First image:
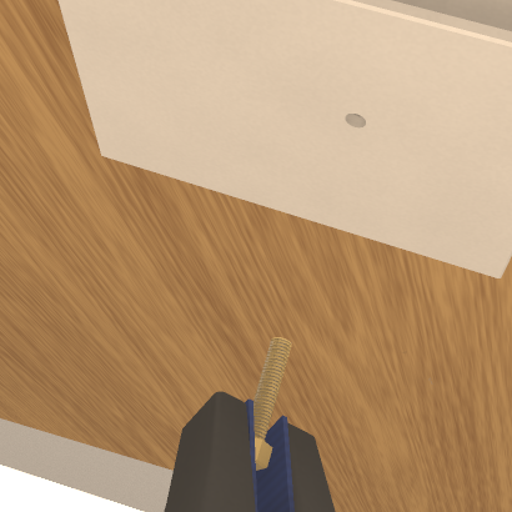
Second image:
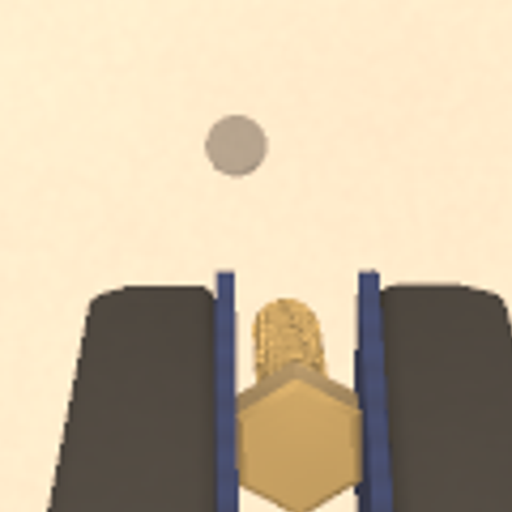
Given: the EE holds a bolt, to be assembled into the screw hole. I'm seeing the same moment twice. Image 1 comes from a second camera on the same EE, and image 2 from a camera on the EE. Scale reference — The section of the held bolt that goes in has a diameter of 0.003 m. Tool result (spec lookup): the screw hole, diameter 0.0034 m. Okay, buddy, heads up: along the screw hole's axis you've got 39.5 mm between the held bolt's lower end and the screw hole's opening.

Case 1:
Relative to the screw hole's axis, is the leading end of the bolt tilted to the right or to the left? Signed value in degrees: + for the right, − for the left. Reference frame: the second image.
3
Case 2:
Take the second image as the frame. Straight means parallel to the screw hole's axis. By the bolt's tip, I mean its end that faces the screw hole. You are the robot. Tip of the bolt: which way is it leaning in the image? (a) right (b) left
a
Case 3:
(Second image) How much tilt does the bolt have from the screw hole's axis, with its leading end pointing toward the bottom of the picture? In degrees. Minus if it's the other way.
-4
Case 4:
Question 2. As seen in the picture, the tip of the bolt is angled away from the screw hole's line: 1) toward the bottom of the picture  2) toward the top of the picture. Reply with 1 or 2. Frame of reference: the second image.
2
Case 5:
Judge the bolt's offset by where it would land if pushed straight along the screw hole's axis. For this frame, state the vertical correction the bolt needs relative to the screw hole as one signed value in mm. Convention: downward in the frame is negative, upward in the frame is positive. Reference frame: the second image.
+3 mm
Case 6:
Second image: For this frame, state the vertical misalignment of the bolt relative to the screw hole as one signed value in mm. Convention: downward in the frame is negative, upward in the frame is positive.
-3 mm
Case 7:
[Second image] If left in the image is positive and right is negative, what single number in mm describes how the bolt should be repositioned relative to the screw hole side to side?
-1 mm
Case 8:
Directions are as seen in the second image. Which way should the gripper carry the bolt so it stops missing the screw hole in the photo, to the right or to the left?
It should carry it to the right.
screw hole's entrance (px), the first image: (355, 120)
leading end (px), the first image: (281, 341)
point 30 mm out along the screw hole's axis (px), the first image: (291, 284)
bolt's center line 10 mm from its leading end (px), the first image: (262, 408)
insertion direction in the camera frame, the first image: [0.36, -0.85, 0.38]
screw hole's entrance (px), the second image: (236, 145)
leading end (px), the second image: (286, 330)
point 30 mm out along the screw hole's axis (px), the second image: (282, 233)
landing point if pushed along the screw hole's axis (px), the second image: (224, 194)
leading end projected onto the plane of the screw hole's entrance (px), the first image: (369, 116)
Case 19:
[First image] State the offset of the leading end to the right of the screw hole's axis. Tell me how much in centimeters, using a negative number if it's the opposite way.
0.2
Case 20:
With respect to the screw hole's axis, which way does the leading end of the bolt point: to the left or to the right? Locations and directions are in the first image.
left
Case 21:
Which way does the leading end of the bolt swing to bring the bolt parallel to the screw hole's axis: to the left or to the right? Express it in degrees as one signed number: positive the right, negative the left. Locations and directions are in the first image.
5
